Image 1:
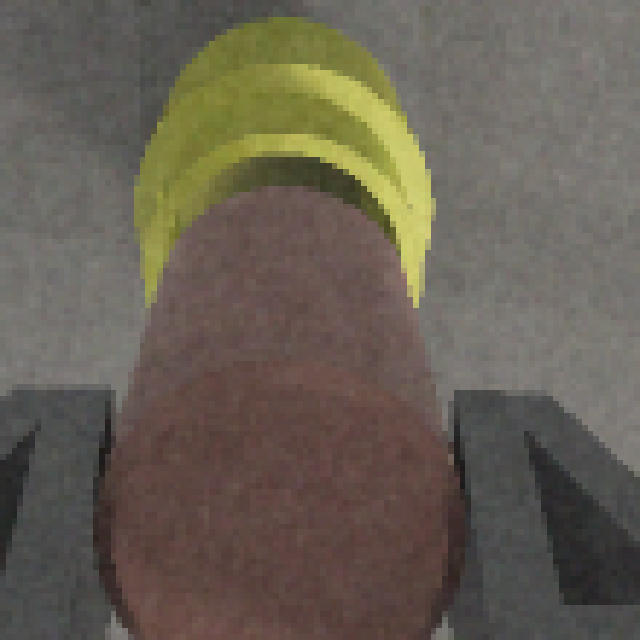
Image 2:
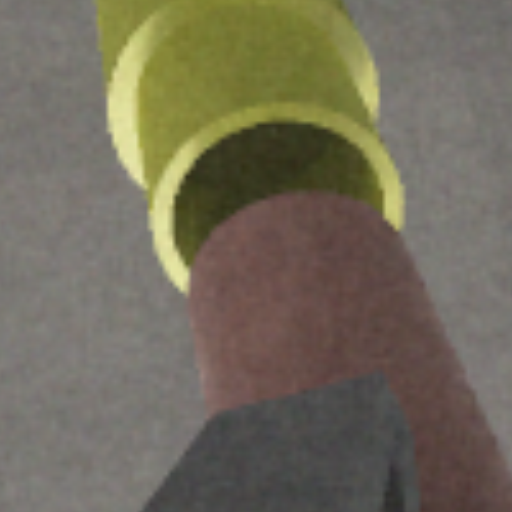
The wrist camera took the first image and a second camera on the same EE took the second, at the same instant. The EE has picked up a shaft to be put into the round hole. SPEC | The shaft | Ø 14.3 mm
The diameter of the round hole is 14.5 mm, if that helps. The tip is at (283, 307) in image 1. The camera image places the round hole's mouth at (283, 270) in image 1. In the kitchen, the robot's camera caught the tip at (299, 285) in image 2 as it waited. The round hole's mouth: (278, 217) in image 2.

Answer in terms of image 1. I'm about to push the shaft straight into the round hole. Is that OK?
Yes. It's lined up and straight, so push it straight in.
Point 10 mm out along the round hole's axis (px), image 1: (283, 310)
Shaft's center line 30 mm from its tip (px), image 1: (281, 485)
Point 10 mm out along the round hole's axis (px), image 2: (302, 292)
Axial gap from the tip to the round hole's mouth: 9 mm
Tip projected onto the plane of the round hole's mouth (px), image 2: (278, 217)
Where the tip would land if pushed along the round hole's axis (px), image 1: (283, 271)
